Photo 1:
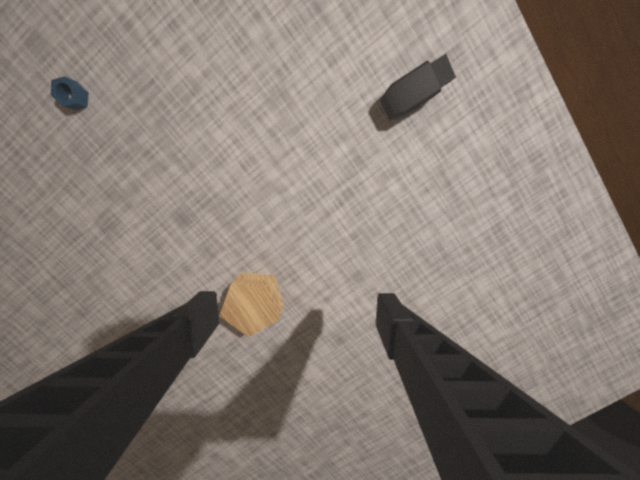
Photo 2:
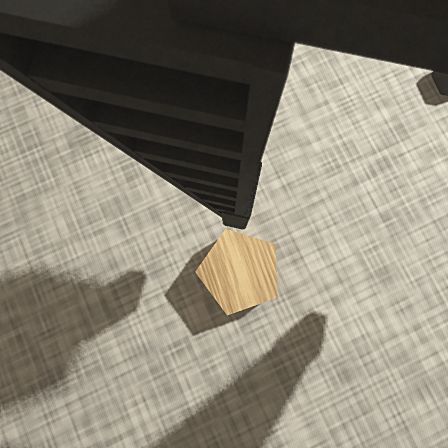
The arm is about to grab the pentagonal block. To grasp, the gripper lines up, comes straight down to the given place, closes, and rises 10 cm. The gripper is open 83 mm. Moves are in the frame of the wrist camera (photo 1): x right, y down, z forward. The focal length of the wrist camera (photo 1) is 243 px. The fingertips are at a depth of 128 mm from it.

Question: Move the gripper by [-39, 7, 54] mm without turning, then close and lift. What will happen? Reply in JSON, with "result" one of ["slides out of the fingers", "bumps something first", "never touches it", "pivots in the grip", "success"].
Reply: {"result": "success"}

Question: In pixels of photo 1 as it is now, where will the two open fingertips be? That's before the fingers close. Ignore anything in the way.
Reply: [195, 297] and [306, 298]

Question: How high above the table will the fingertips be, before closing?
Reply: 15 mm

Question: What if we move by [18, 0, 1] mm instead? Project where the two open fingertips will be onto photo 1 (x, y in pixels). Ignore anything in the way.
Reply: [252, 307] and [409, 309]

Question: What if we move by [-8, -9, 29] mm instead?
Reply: [224, 281] and [353, 282]

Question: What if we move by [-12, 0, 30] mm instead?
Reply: [218, 295] and [346, 296]

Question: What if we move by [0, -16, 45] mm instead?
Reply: [244, 268] and [361, 269]
